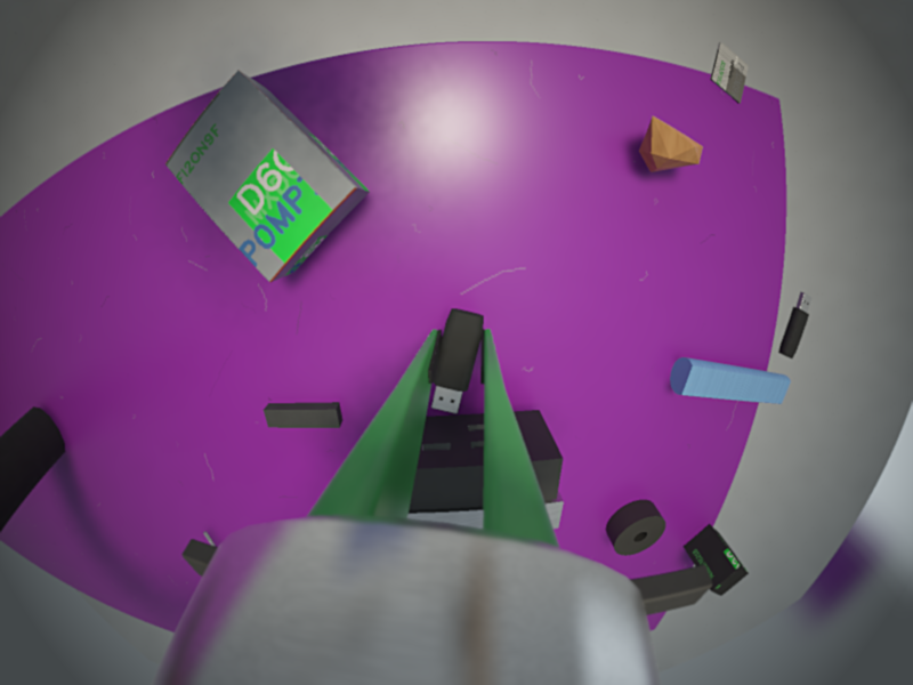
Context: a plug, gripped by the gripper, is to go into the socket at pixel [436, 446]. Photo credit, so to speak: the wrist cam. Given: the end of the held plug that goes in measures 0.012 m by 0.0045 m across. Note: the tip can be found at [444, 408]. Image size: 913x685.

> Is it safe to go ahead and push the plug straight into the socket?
Not yet. Tilt the plug's tail end 15° left and 3° closer to the camera, pivoting on its tip. Twist it 7° counterclockwise, as seen from its tail end. Move the plug 5 mm left and 15 mm closer to the camera. Then guide it straight in.
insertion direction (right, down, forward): [0.03, 0.94, 0.33]
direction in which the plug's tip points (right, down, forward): [-0.22, 0.94, 0.25]
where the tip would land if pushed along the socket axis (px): [445, 428]
